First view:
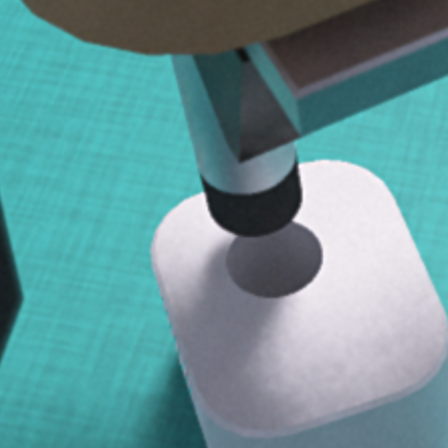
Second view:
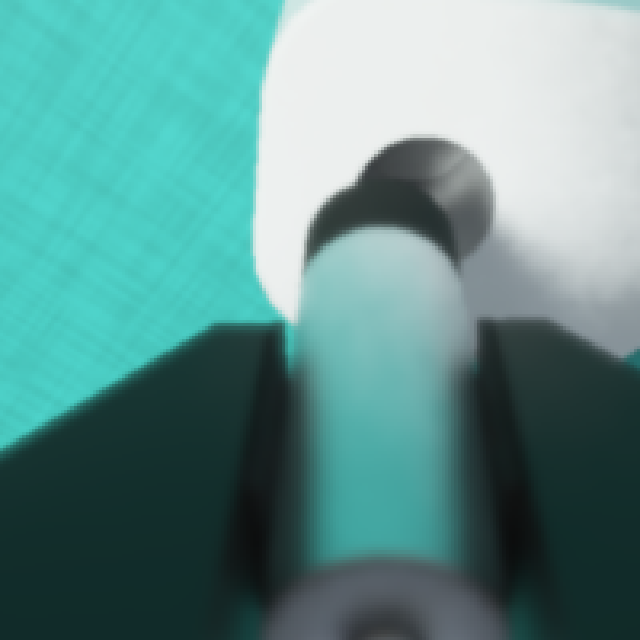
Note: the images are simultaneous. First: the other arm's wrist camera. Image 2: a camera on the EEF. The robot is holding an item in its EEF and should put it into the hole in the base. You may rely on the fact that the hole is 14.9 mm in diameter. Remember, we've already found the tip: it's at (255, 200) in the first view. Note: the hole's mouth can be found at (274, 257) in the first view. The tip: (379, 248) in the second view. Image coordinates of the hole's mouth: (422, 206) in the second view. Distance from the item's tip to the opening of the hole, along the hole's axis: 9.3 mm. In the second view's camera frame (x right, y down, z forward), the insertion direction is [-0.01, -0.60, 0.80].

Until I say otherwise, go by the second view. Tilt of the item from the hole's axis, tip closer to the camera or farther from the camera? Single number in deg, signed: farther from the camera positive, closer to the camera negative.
-1
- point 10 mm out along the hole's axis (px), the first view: (267, 217)
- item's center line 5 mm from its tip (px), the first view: (251, 179)
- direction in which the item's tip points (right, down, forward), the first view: [0.01, 0.55, 0.83]
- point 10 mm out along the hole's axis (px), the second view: (427, 250)
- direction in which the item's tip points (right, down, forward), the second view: [-0.01, -0.61, 0.79]
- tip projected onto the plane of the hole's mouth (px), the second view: (379, 208)
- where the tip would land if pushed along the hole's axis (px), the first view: (262, 237)
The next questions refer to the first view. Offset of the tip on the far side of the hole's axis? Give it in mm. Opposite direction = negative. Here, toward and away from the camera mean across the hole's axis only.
4.2
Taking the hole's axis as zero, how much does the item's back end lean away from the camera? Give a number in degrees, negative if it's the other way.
0
